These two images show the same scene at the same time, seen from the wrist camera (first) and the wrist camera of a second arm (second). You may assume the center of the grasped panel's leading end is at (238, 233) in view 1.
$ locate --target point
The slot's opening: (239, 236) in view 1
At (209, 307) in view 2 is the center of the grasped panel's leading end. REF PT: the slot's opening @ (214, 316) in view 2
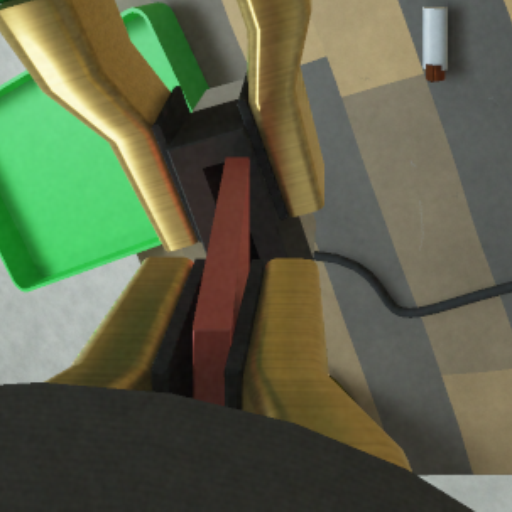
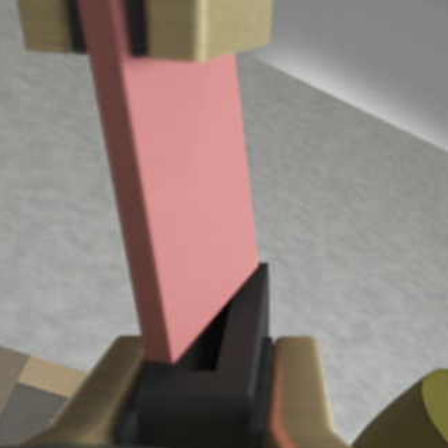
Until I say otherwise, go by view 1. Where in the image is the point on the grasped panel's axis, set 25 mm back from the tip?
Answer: (231, 293)

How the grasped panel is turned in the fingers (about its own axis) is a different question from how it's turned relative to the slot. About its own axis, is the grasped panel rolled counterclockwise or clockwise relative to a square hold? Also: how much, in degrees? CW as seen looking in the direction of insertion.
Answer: 0 degrees

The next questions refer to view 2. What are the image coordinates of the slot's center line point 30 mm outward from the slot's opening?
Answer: (207, 137)

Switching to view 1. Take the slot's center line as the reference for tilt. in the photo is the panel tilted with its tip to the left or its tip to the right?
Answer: left

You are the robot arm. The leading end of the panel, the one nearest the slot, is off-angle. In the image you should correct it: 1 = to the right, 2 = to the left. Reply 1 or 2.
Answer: 1

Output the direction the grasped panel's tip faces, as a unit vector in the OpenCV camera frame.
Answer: [-0.11, -0.24, 0.96]

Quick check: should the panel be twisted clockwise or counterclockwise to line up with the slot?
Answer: counterclockwise

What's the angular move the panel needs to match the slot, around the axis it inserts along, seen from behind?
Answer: 18 degrees counterclockwise

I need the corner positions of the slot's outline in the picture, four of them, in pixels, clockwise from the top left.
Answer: (202, 168), (225, 161), (275, 301), (253, 307)

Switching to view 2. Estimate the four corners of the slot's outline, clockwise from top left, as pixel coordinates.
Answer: (213, 273), (238, 273), (216, 371), (182, 371)

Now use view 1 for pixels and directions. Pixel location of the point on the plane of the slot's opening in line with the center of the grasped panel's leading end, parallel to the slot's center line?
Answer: (239, 228)

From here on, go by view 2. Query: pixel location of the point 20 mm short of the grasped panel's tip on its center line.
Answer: (192, 190)

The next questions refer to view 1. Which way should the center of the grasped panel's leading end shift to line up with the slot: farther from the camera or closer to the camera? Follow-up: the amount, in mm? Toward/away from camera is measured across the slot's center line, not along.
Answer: 2 mm farther

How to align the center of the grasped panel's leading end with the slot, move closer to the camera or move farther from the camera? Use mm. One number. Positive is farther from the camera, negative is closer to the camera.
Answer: 2

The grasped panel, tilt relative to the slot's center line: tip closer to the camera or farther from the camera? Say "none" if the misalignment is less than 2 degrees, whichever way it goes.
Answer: Farther

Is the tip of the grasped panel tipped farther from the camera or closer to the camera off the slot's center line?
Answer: Farther

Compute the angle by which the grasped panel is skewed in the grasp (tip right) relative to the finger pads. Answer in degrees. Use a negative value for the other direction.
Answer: -5

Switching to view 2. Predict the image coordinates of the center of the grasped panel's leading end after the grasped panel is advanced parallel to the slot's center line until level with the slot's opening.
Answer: (209, 321)

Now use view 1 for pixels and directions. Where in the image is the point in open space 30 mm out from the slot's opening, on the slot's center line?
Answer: (216, 315)
